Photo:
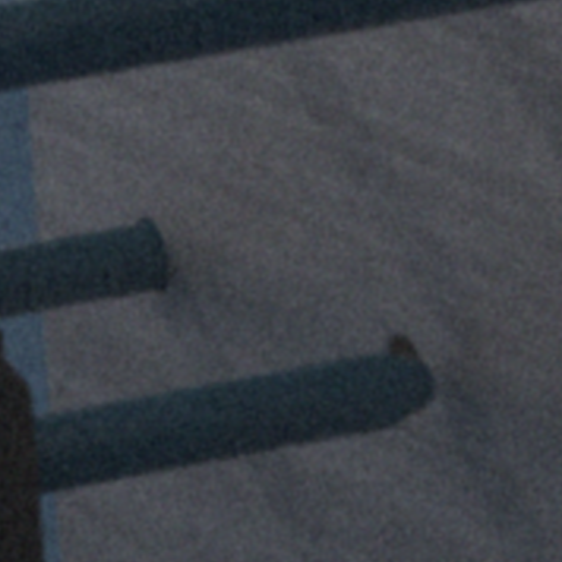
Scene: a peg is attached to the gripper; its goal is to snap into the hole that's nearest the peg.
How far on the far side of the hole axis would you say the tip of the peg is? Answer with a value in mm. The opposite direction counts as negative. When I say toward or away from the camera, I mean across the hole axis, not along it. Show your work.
Tip at (429,381), hole at (405,376)
Gap along the axis ≈ 0.9 mm
Pushed straight in, it lands at (444,378)
Its miss has a component of 37.9 px to the near side
Scale that way ≈ 9.01 px/mm
Offset = 37.9 / 9.01 = 4.2 mm
=> -4.2
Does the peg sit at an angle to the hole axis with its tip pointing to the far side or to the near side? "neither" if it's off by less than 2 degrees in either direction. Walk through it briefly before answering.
If it were straight, the peg would be seen about 62° from end-on
It's seen about 75° from end-on
Its rear end leans 75 - 62 = 13° to the far side, so its tip points to the near side
=> near side
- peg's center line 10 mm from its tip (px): (244,416)
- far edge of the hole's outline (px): (386,379)
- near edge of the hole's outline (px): (423,372)
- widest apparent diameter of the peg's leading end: 39 px
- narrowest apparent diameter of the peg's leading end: 10 px
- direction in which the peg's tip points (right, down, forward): [0.98, -0.17, 0.07]
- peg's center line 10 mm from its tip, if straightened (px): (258,413)
